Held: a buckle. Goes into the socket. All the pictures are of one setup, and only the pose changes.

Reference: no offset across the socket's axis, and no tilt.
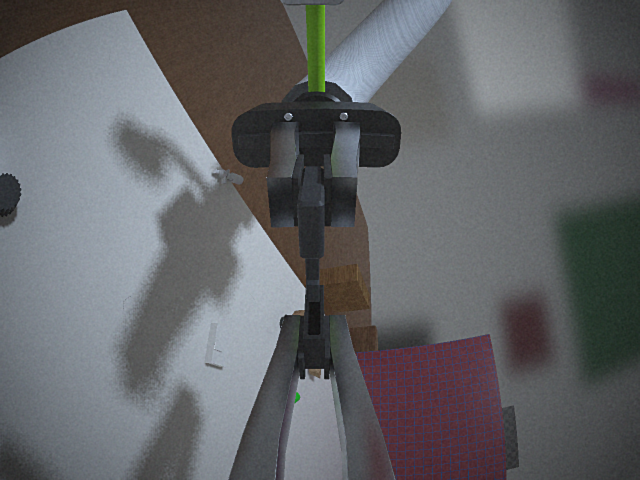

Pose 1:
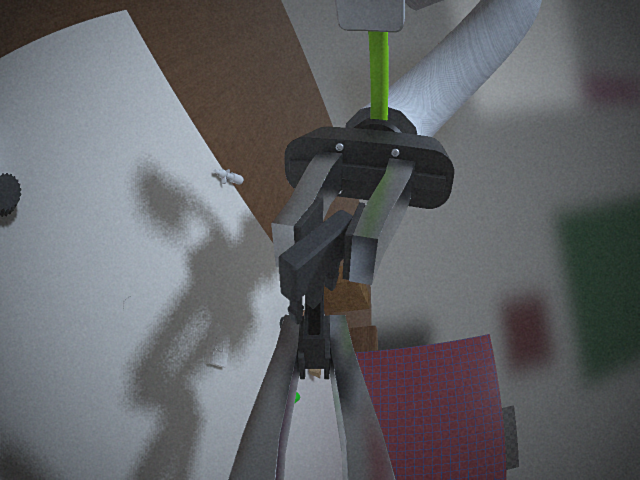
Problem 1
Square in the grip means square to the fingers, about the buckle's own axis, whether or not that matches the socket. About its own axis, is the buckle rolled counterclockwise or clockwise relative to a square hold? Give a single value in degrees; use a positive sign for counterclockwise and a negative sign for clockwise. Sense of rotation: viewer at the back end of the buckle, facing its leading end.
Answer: -23
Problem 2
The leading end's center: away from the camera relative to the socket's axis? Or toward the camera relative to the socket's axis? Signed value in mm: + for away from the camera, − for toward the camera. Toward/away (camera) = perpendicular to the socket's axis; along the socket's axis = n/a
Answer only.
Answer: 0.1

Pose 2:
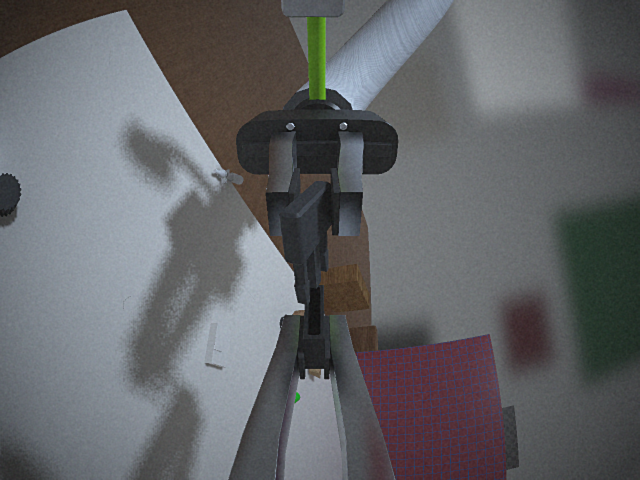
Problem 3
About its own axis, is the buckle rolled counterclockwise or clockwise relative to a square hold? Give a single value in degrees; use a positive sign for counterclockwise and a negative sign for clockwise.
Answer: -21
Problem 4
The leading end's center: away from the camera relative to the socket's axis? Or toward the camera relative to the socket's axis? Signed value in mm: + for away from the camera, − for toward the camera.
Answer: 5.4

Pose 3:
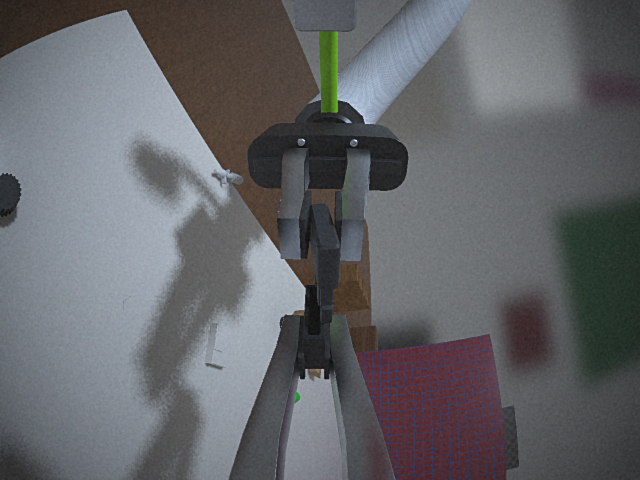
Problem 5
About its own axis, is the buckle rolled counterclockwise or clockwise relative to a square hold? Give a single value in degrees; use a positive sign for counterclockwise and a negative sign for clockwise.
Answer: 10
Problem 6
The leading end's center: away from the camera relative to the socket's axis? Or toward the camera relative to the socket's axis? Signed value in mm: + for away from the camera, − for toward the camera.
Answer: 4.1

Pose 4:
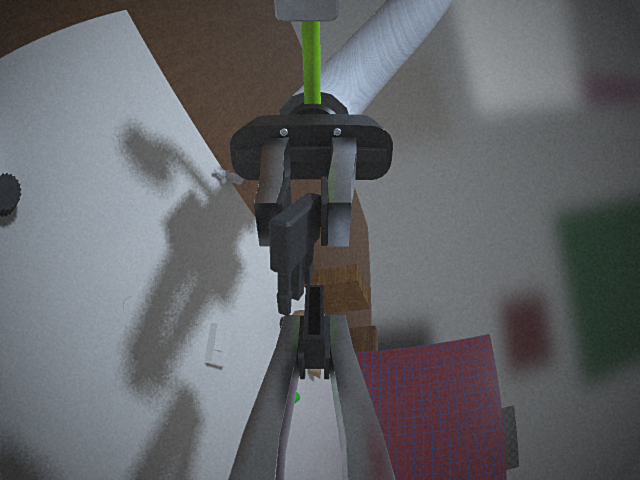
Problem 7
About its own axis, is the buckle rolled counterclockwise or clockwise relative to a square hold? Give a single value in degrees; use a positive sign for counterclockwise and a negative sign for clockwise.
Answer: -20
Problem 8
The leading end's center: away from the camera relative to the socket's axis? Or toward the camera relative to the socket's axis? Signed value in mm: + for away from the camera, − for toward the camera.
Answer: 1.6

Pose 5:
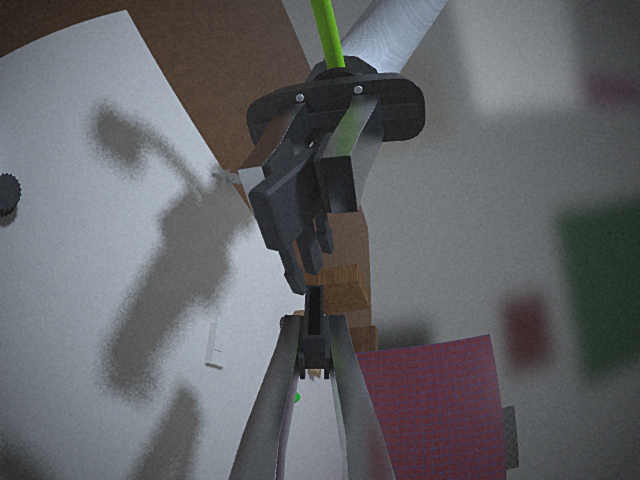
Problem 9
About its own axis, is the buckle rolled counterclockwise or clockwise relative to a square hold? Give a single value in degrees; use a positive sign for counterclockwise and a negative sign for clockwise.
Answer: -18
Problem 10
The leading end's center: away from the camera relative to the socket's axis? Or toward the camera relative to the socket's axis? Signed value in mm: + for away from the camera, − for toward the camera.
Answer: -3.6

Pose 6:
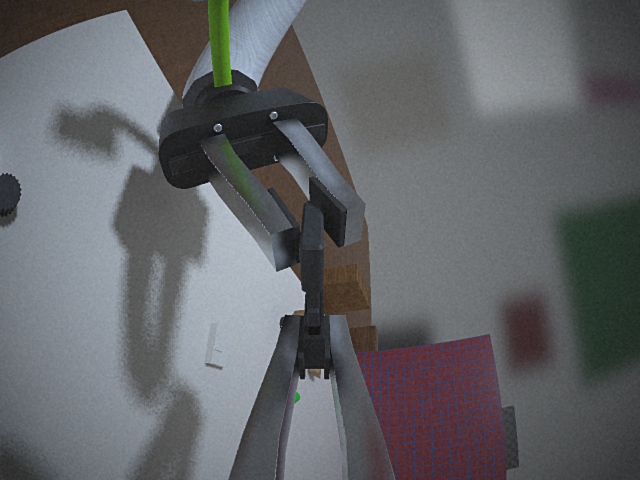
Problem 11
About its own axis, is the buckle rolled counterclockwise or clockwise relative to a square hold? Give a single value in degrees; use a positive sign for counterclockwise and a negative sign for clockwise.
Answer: -27
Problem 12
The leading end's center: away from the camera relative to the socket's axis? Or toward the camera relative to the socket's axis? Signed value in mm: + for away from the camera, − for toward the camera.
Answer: 0.2

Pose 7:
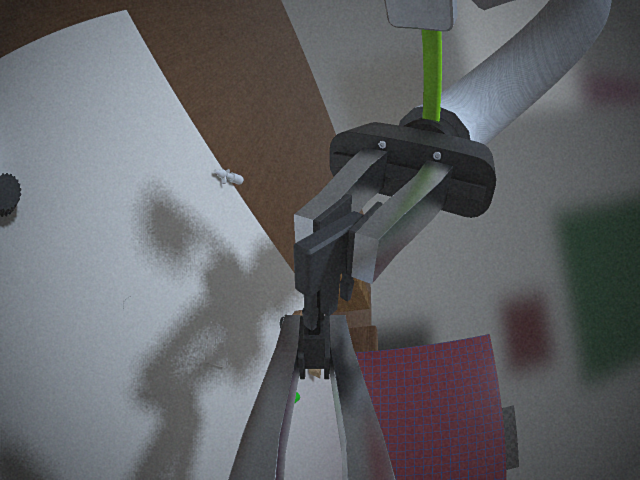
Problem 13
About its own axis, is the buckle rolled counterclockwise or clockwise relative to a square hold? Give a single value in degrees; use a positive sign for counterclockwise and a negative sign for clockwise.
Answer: -12
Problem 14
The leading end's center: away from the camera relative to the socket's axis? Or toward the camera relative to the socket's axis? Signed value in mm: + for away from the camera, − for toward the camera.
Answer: -3.4
